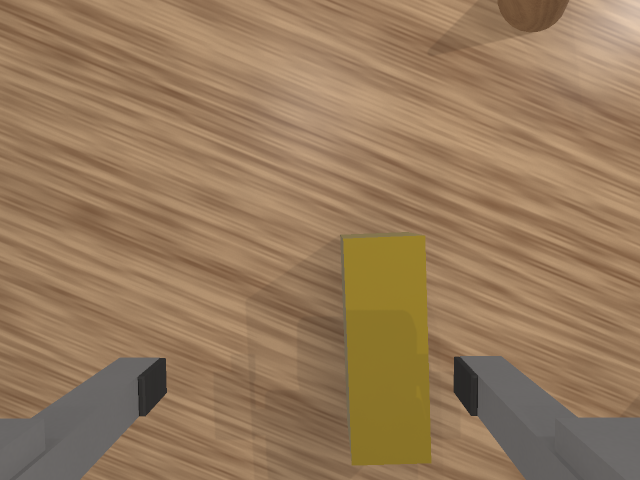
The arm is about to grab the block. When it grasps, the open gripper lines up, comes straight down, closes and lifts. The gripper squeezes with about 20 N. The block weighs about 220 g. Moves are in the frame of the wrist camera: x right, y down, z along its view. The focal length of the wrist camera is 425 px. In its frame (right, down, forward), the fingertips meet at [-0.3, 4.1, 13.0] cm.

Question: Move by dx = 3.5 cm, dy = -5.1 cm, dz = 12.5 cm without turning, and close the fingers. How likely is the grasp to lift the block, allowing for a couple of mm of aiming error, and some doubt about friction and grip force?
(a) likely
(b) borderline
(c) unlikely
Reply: b

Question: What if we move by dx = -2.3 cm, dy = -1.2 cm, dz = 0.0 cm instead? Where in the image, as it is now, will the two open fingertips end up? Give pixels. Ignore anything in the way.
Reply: [92, 337] and [378, 336]

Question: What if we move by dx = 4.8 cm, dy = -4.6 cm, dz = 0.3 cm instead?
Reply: [323, 224] and [603, 222]
